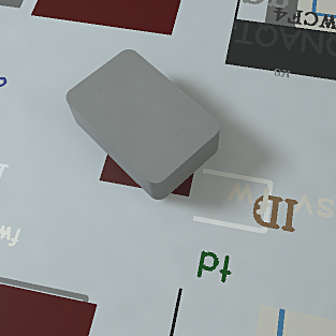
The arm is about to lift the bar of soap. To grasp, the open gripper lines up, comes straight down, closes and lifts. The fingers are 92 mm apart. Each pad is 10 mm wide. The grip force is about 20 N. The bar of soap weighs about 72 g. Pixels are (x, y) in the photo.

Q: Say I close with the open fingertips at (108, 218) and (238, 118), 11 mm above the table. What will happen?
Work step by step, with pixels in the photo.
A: Way in: clear.
The fingers overlap it by 12 mm from their tips.
Width at the pads: 50 mm
Once gripped, the pads press on it head-on.
Weight: about 72 g
Center of mass: (143, 121), 34 mm horizontally from the middle of where it's gripped
The pads can hold that.
Answer: It's held firmly, and lifts cleanly.
